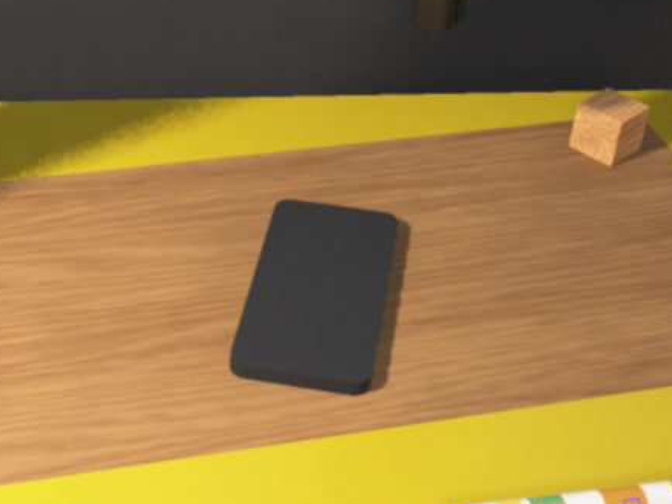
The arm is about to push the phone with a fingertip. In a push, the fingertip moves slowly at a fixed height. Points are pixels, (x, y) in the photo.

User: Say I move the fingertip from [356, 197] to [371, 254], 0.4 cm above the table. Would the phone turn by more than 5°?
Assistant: Yes
